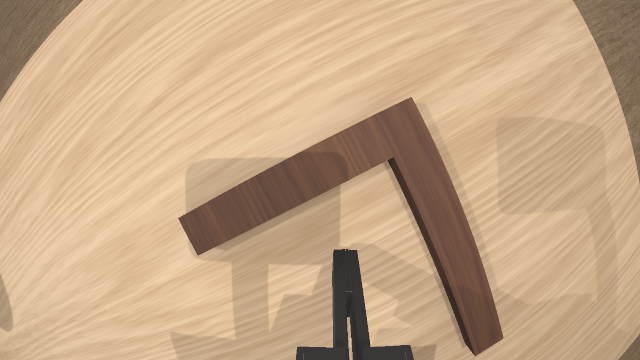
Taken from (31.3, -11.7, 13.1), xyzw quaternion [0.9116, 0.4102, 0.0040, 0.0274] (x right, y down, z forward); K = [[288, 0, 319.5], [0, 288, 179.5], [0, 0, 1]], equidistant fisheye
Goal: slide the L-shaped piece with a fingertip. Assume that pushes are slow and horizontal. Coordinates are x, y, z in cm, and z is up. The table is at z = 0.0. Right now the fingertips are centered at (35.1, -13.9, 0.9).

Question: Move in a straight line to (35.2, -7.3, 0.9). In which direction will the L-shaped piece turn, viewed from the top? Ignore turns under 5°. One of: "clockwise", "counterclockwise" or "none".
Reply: none
